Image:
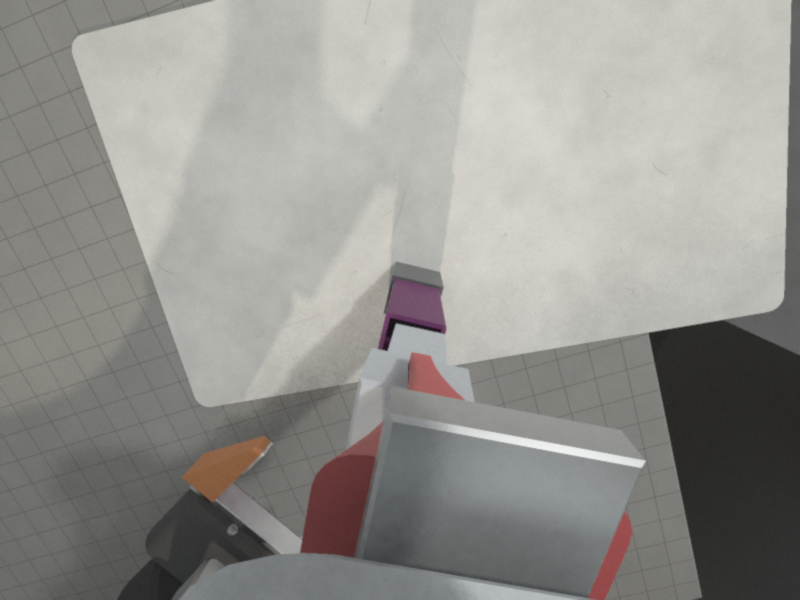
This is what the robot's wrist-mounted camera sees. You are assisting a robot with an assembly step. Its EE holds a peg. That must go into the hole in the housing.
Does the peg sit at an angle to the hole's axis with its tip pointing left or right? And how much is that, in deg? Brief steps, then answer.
Tip at (417, 344)
10 mm back along its center line: (416, 351)
If it were straight, that would be at (416, 352)
The difference has a component of 0.8 px left
At about 2.23 px/mm, that's 0.8 / 2.23 = 0.4 mm
Its back end leans asin(0.4 / 10) = 2° that way, so its tip points right
Answer: 2° right
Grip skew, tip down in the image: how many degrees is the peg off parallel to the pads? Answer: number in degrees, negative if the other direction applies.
2
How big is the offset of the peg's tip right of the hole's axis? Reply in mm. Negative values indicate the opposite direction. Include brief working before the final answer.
Tip at (417, 344), hole at (411, 340)
Gap along the axis ≈ 4.5 mm
Pushed straight in, it lands at (417, 341)
Its miss has a component of 5.7 px right
Scale that way ≈ 2.08 px/mm
Offset = 5.7 / 2.08 = 2.7 mm
Answer: 2.7
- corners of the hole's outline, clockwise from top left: (389, 317), (441, 329), (432, 363), (381, 351)
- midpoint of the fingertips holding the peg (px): (407, 414)
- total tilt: 3°
